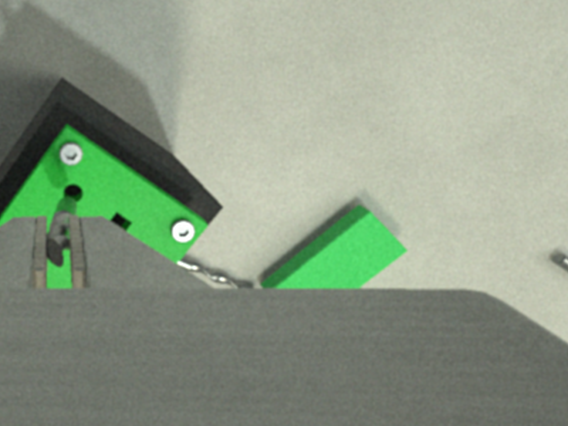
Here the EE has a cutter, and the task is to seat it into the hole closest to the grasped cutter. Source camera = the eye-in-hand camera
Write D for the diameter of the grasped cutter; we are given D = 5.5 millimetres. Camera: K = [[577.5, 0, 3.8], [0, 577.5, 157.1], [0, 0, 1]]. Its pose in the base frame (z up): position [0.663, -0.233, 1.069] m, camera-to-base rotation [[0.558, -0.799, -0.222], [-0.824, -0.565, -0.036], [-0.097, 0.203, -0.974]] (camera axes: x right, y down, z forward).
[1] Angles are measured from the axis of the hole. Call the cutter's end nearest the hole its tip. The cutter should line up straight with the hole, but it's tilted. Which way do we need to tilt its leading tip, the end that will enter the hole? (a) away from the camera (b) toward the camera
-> b

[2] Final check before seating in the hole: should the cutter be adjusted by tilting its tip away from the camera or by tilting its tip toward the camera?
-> It should be adjusted by tilting its tip 8° toward the camera.

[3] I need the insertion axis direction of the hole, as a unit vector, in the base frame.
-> [0.00, 0.00, -1.00]

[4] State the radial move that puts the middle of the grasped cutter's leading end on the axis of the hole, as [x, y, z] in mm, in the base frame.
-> [1.7, -1.0, 0.0]

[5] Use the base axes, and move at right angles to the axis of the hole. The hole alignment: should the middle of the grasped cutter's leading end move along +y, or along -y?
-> -y

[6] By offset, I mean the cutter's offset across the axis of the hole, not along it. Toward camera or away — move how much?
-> 0.7 mm toward the camera.

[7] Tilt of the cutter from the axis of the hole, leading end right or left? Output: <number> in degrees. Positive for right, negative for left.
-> +2

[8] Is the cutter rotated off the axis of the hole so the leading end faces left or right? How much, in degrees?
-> right, 2°

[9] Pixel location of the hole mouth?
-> (73, 193)

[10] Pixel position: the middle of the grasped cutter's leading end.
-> (67, 206)

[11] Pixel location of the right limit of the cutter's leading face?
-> (75, 205)

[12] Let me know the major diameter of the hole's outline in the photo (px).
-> 20 px

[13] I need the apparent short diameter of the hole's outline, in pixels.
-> 19 px

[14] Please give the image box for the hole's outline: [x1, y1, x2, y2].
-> [62, 183, 83, 203]

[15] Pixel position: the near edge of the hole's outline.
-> (72, 183)

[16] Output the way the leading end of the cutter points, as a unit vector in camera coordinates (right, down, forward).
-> [0.14, -0.06, 0.99]

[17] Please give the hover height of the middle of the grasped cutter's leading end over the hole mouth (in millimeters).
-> 10.8 mm

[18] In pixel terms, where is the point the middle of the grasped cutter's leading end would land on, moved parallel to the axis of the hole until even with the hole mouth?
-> (66, 196)

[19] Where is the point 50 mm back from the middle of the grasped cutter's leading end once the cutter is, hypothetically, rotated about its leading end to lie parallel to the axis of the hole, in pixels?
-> (69, 278)
